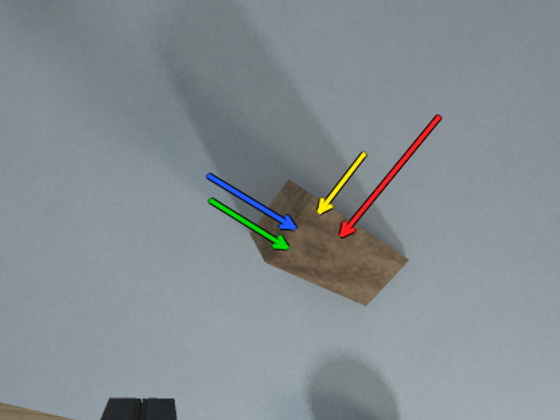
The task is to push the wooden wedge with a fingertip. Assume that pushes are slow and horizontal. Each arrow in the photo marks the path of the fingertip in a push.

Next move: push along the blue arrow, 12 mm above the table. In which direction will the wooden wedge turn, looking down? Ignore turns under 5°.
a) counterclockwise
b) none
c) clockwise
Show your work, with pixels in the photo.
The push goes from (209, 176) to (293, 227).
In the photo, it goes mostly right.
The center of mass is at (321, 243).
The push's line passes through the center of mass.
Pushing right, through the center of mass, slides it with almost no turn.
Answer: b
